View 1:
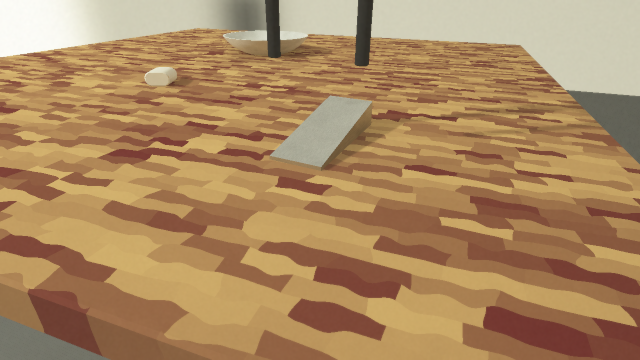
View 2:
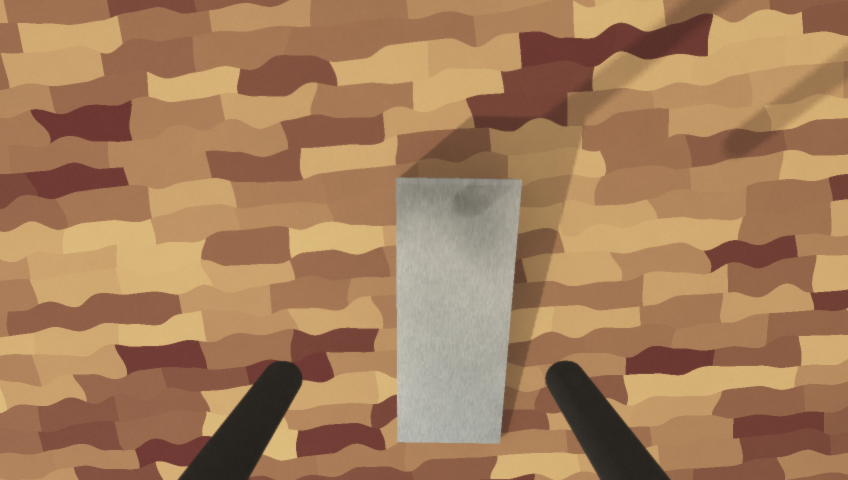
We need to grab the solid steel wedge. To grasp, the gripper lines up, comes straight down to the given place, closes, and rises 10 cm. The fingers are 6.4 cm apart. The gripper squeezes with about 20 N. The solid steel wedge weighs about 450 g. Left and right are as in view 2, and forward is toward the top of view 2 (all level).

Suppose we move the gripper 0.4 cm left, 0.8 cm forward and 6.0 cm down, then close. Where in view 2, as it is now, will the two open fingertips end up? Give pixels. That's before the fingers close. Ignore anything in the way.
[330, 289] and [494, 289]

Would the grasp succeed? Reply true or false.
false
